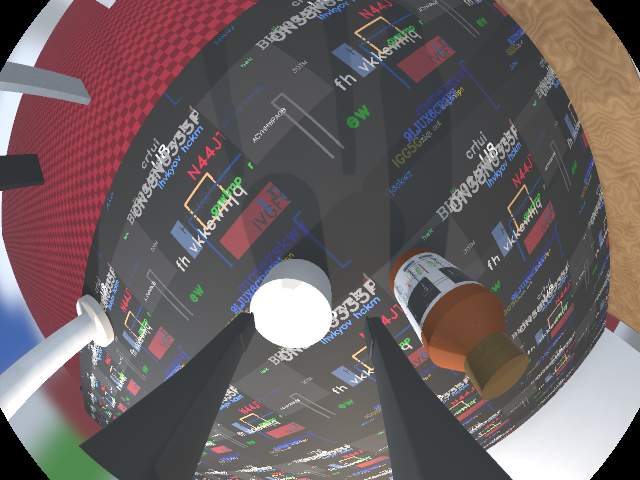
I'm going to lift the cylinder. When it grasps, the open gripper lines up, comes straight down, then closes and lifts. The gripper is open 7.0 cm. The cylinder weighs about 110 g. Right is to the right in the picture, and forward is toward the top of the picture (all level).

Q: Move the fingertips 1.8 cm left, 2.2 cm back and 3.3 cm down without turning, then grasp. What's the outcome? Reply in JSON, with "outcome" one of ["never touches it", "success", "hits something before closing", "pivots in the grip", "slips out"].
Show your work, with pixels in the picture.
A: Open fingertips: (248, 319) and (333, 324)
Their height above the table: 2.6 cm
Way in: clear.
The fingers overlap it by 1.6 cm from their tips.
Width at the pads: 5.5 cm
Once gripped, the pads press on it about 25° from head-on.
Weight: about 110 g
Center of mass: (293, 302), 1.6 cm horizontally from the middle of where it's gripped
The pads can hold that.
Answer: {"outcome": "success"}

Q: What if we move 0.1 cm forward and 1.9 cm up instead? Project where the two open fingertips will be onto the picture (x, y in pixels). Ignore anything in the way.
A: (245, 338) and (369, 343)

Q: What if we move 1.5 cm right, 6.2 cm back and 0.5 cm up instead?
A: (283, 390) and (375, 391)
